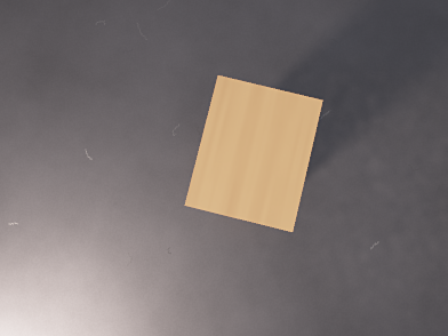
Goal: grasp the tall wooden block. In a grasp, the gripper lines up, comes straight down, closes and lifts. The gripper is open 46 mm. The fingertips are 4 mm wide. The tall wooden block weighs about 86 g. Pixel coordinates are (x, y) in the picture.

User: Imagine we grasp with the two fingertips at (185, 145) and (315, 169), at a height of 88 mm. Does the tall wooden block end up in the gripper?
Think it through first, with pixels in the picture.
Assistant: Way in: clear.
The fingers overlap it by 22 mm from their tips.
Width at the pads: 32 mm
Once gripped, the pads press on it head-on.
Weight: about 86 g
Center of mass: (251, 162), 2 mm horizontally from the middle of where it's gripped
The pads can hold that.
Answer: Yes.
